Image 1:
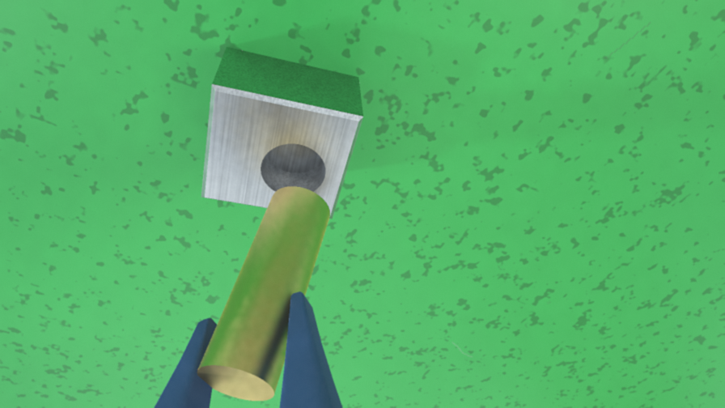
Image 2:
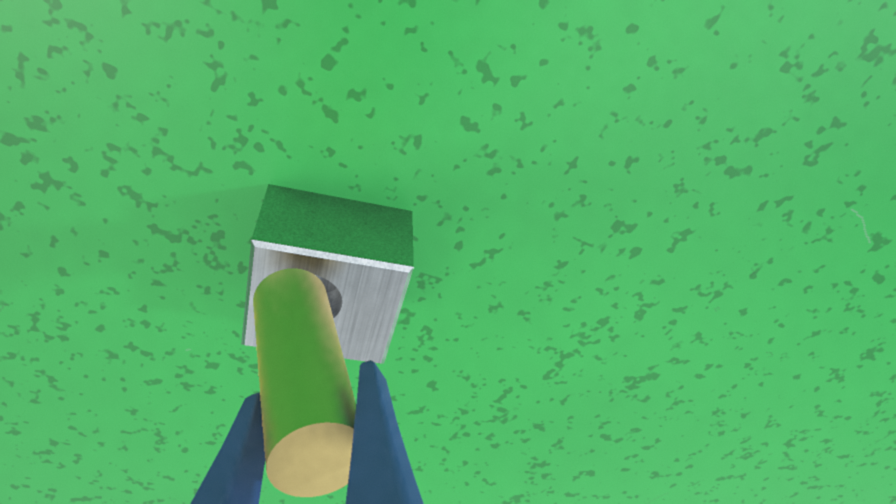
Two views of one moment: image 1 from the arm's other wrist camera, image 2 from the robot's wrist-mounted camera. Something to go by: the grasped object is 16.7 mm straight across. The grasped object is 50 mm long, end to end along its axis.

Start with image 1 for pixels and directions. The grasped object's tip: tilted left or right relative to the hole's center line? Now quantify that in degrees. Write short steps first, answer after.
Tip at (300, 207)
50 mm back along its center line: (236, 383)
If it were straight, that would be at (291, 368)
The difference has a component of 55.6 px left
At about 4.98 px/mm, that's 55.6 / 4.98 = 11.2 mm
Its tail end leans asin(11.2 / 50) = 13° that way, so its tip points right
Answer: 13° right
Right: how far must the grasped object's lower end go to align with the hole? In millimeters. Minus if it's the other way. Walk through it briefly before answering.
Tip at (300, 207), hole at (293, 171)
Gap along the axis ≈ 7.3 mm
Pushed straight in, it lands at (301, 191)
Its miss has a component of 9.8 px right
Scale that way ≈ 3.58 px/mm
Offset = 9.8 / 3.58 = 2.7 mm
Answer: -2.7
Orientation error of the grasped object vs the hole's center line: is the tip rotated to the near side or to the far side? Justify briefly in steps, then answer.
If it were straight, the grasped object would be seen about 39° from end-on
It's seen about 51° from end-on
Its tail end leans 51 - 39 = 12° to the far side, so its tip points to the near side
Answer: Near side
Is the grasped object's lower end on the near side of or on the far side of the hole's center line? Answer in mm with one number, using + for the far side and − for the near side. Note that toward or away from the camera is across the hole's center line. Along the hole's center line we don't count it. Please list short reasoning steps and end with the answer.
Image 1: tip at (300, 207), hole at (293, 171)
Image 2: tip at (290, 299), hole at (306, 300)
Let g be the gap along the axis, d the offset away from image 1's camera, and s the offset to the right in image 1
s ≈ 2.7 mm
In image 1 it looks 9.9 mm out along the axis: 0.58 g + 0.82 d - 0.01 s = 9.9
In image 2 it looks 0.3 mm out along the axis: 0.69 g - 0.71 d + 0.09 s = 0.3
Solving: g = 7.3 mm, d = 7.0 mm
Answer: +7.0
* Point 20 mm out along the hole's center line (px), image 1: (289, 218)
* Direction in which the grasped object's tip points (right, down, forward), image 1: [0.19, -0.73, 0.66]
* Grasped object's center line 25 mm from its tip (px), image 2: (301, 366)
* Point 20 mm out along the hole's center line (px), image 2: (295, 361)
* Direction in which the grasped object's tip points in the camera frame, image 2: [-0.30, -0.47, 0.83]
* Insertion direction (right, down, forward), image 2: [-0.06, -0.63, 0.78]
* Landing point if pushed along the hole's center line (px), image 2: (294, 278)
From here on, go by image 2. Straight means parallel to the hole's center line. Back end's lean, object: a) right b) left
a
